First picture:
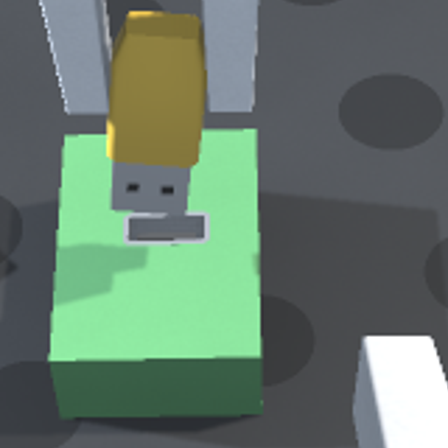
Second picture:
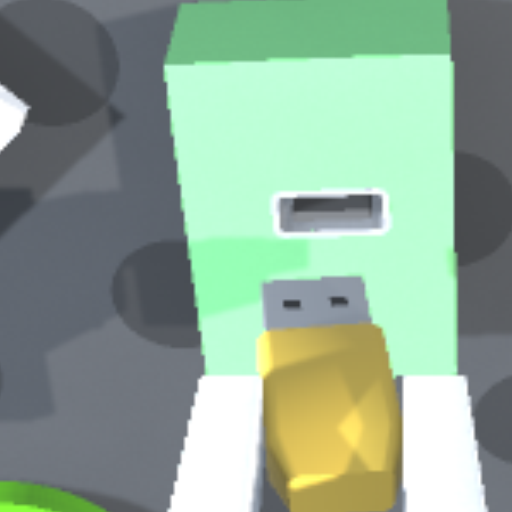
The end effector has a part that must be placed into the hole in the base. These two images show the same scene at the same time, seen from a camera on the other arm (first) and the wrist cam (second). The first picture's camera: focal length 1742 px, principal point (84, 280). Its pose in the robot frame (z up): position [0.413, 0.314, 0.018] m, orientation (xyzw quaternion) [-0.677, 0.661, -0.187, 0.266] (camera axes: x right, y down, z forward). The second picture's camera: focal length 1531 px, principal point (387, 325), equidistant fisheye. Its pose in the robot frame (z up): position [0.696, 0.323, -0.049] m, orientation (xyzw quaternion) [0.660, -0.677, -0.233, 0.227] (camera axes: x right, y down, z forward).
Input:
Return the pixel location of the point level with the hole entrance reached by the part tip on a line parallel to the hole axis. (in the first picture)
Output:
(153, 247)
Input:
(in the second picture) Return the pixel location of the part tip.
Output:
(312, 293)
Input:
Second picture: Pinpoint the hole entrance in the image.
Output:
(330, 213)
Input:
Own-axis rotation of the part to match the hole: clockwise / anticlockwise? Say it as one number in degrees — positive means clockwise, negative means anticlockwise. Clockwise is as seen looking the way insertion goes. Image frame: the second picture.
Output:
-2
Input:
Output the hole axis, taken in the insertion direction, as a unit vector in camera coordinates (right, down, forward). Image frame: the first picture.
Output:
[0.10, 0.61, 0.79]
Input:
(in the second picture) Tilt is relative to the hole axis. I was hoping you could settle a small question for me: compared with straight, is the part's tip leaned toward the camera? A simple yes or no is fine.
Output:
No
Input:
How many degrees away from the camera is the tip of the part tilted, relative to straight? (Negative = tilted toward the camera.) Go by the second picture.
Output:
5°
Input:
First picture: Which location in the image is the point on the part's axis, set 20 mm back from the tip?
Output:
(156, 111)
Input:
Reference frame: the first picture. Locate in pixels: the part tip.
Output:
(148, 204)
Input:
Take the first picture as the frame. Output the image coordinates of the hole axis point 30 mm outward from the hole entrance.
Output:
(154, 102)
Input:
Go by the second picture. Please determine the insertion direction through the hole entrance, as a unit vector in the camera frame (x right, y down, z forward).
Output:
[0.00, -0.61, 0.79]
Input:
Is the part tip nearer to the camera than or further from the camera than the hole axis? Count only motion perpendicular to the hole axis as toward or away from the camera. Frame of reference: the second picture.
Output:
Further
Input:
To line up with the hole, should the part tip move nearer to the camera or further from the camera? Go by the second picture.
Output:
Nearer
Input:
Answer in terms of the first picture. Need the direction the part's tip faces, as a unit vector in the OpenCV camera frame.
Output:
[-0.03, 0.66, 0.75]
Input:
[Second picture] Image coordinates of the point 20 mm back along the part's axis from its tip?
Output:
(327, 393)
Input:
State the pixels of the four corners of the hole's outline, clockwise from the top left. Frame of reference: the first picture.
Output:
(128, 217), (205, 215), (205, 239), (127, 241)
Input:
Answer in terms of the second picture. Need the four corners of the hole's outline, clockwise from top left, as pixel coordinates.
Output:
(277, 197), (381, 193), (383, 228), (280, 232)
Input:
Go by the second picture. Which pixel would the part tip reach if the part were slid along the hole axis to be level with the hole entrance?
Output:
(315, 240)
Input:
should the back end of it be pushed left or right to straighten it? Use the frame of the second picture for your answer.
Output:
left
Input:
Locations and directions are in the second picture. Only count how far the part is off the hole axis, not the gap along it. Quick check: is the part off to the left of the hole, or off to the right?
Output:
It's off to the left.
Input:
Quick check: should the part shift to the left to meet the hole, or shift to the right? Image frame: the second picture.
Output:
It should shift to the right.
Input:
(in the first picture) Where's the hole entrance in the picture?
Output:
(166, 228)
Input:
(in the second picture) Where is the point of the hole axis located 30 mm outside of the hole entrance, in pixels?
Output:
(322, 371)
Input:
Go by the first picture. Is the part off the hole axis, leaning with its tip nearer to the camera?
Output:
Yes
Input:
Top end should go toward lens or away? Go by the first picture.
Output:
toward
